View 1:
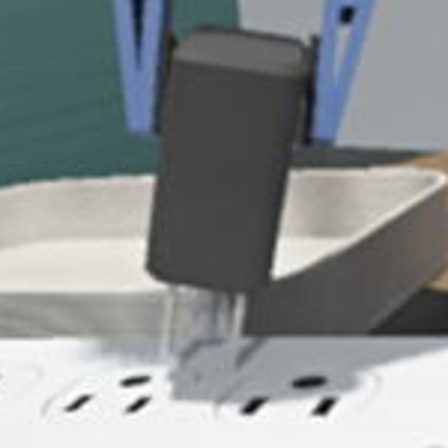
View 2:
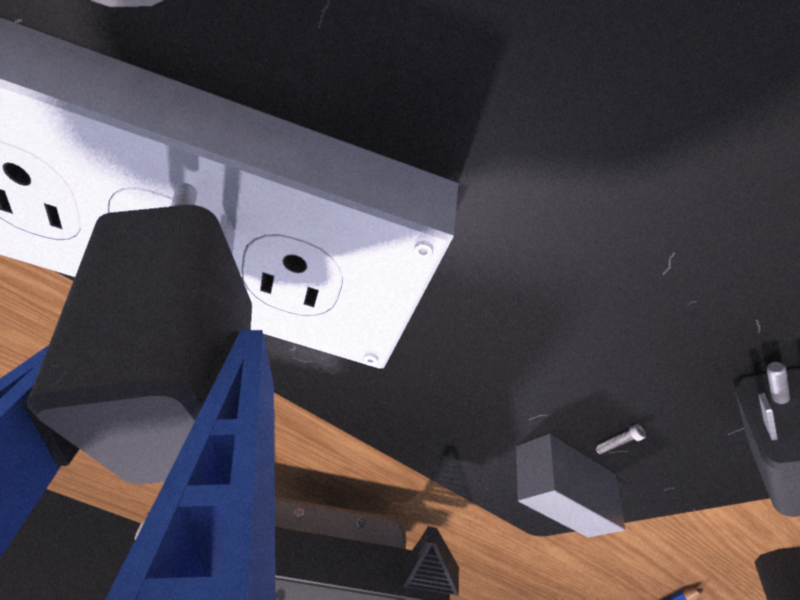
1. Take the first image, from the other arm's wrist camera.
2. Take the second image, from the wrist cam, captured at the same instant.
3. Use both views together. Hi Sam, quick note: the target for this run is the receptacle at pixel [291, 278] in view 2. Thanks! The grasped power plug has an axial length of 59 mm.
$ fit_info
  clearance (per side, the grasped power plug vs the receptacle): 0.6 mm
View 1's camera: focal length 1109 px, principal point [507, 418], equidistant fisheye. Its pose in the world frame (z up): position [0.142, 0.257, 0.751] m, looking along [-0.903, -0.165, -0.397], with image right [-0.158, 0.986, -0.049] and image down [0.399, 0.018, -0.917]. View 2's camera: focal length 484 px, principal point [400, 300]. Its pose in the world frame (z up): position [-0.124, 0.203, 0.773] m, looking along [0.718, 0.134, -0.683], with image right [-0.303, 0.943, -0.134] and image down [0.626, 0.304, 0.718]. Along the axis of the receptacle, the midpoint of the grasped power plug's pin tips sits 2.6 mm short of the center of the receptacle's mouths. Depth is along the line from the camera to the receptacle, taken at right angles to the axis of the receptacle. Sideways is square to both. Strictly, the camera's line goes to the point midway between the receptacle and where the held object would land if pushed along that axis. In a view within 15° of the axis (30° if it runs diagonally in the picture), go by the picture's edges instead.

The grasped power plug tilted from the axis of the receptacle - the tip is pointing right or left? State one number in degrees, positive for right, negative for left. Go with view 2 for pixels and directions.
-16

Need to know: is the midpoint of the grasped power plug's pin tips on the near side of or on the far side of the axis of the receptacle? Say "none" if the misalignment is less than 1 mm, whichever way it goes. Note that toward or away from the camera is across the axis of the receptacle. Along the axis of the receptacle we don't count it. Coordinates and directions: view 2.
near side

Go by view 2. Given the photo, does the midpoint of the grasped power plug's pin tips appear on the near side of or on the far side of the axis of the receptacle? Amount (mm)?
8.8 mm to the near side

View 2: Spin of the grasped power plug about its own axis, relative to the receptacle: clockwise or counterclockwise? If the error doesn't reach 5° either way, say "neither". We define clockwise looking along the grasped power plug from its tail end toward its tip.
counterclockwise

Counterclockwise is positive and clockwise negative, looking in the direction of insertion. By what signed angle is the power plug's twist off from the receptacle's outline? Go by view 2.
+19°

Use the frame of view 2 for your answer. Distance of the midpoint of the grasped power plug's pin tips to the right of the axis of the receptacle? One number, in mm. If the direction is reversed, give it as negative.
-28.5
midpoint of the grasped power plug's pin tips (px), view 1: [200, 349]
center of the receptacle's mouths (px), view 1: [298, 395]
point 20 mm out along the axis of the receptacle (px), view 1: [284, 283]
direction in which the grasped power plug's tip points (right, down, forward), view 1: [-0.23, 0.88, 0.43]
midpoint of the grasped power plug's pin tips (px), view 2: [195, 209]
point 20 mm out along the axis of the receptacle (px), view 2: [268, 334]
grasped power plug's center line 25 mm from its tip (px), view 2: [179, 289]
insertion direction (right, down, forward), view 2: [0.13, -0.72, 0.68]
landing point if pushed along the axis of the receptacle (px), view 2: [199, 203]
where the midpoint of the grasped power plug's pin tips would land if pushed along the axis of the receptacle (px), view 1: [202, 361]

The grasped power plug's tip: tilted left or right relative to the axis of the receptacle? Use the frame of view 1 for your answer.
left

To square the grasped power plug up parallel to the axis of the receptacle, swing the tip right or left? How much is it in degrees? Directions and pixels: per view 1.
15° right

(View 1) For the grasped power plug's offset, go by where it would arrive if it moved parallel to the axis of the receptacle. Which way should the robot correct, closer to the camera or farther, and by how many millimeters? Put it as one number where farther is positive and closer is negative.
-24.9 mm

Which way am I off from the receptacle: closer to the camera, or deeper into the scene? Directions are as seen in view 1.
Deeper into the scene.
